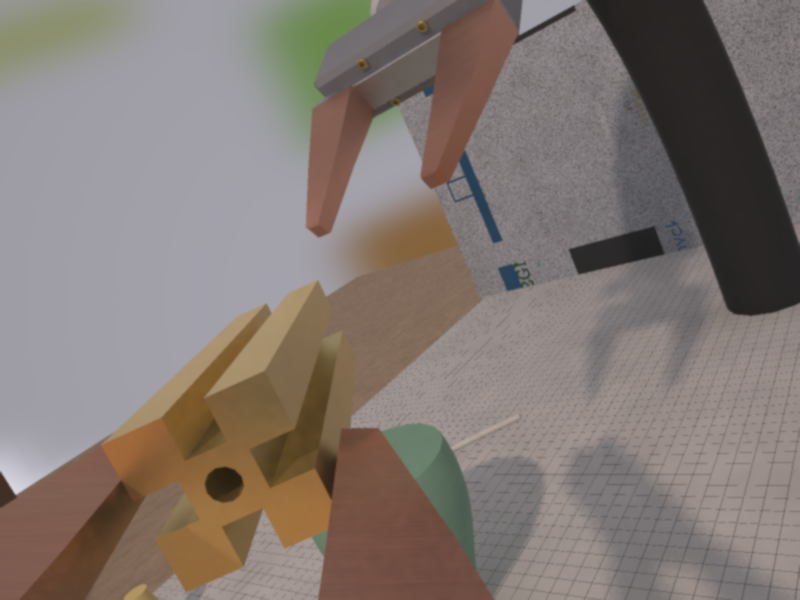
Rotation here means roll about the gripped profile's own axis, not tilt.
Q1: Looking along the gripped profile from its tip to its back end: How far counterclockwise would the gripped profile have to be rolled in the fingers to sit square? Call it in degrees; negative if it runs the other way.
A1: 24
